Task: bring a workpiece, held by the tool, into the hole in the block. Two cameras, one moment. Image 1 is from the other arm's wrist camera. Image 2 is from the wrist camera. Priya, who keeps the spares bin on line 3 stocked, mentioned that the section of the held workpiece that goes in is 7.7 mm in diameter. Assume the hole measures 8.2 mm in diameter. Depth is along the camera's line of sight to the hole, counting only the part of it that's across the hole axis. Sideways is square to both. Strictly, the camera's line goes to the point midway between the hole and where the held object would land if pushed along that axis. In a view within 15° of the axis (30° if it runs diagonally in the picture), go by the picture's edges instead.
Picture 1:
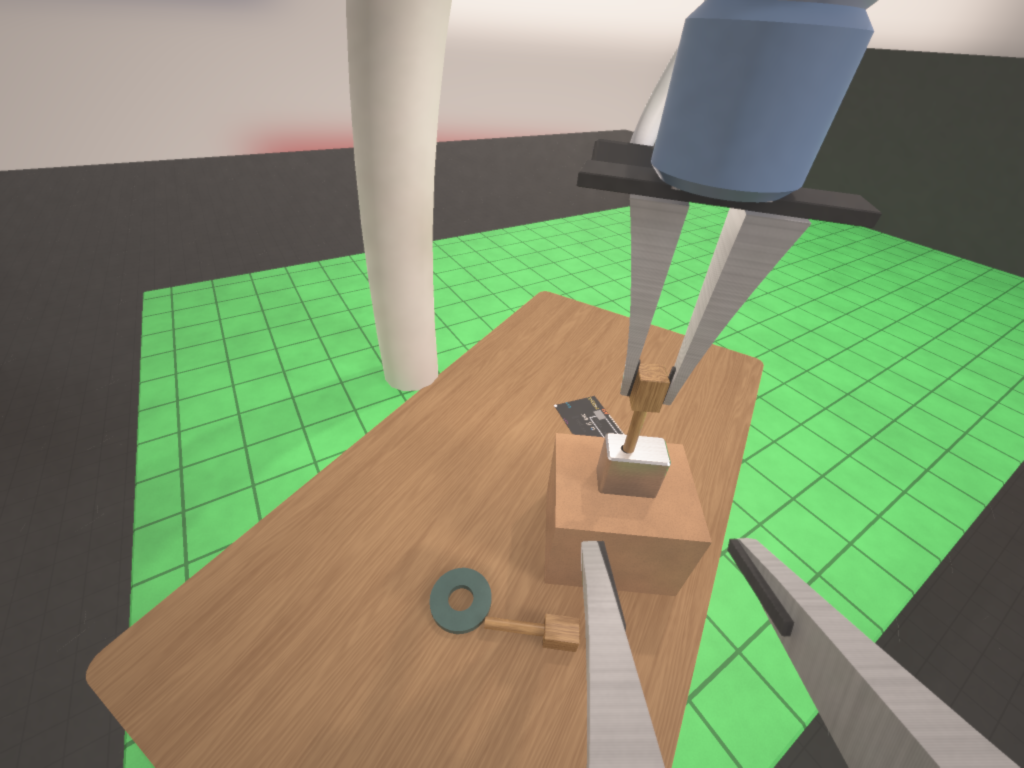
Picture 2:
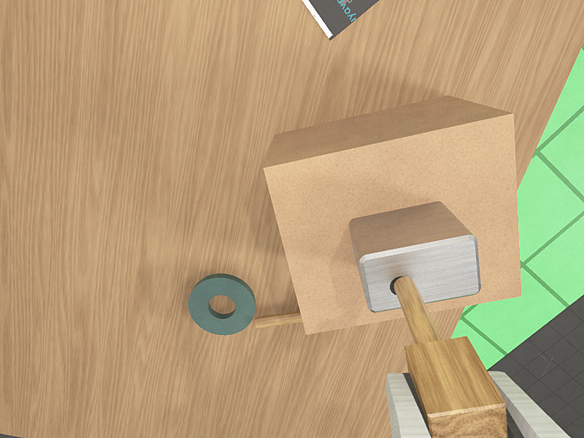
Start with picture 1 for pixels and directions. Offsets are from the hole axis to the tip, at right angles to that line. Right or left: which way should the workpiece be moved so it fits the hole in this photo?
left
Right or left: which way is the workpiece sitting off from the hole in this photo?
right
